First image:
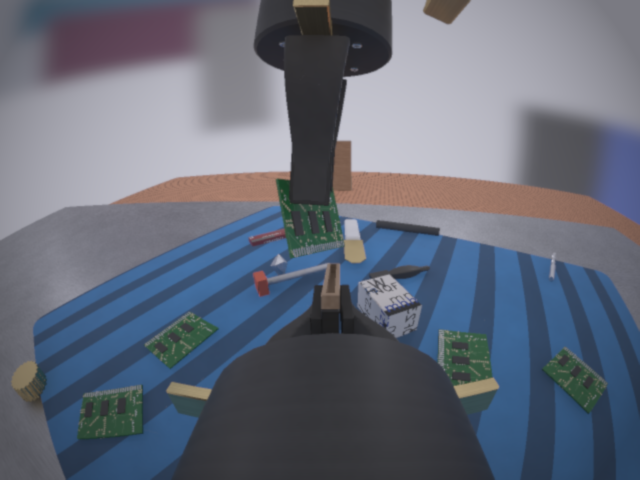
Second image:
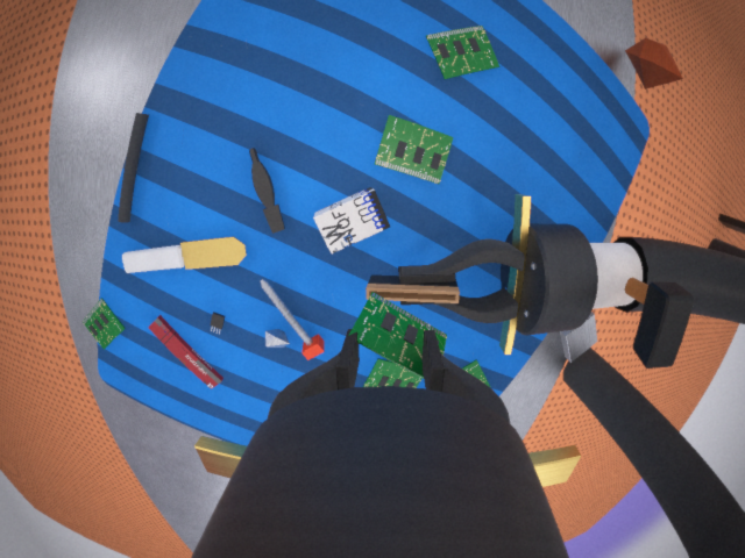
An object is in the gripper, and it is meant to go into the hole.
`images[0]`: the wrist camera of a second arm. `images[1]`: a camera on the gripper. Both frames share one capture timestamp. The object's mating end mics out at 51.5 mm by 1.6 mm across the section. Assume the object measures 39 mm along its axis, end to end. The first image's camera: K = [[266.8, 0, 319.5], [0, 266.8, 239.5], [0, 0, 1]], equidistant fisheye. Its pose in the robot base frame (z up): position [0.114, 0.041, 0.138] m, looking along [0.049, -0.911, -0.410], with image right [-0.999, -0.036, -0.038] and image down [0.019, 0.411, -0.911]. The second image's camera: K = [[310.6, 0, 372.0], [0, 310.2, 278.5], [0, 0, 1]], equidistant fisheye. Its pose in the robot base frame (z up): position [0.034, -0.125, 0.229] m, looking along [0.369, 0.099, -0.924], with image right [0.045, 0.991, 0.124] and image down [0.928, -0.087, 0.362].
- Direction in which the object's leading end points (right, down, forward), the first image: [0.19, 0.98, -0.03]
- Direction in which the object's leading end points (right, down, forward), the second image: [0.30, -0.52, 0.80]
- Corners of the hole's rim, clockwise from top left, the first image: [330, 264], [336, 264], [334, 293], [326, 293]
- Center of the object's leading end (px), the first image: [321, 251]
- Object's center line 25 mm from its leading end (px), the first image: [312, 206]
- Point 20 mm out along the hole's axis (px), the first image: [331, 239]
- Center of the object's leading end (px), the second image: [410, 314]
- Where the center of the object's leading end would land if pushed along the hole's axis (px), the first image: [322, 275]

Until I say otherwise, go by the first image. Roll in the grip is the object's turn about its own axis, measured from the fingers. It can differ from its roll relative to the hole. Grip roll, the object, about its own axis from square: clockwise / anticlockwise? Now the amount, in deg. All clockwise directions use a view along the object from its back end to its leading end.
Clockwise, 26.5°

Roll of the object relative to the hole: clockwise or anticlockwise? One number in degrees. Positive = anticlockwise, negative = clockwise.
-28.5
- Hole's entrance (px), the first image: [332, 276]

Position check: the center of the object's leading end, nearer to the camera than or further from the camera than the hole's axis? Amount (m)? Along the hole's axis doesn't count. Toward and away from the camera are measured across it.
Further, 0.0011 m

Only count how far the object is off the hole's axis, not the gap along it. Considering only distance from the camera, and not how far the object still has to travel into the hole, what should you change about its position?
Move it closer to the camera
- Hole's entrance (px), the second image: [412, 295]

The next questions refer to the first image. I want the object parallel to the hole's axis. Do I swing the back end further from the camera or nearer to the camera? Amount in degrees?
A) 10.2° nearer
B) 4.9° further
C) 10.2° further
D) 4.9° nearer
A

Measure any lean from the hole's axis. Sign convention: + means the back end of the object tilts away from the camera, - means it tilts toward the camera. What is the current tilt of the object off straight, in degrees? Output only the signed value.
+10.2

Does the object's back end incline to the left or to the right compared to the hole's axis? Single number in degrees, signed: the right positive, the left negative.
-10.2
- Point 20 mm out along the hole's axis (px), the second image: [411, 310]
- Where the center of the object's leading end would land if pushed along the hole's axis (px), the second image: [410, 304]

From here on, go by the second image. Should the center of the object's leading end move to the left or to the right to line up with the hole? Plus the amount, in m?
Right, 0.0007 m

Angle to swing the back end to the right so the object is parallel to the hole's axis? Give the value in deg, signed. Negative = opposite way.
9.3

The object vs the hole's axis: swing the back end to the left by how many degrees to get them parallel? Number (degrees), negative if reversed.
-9.3
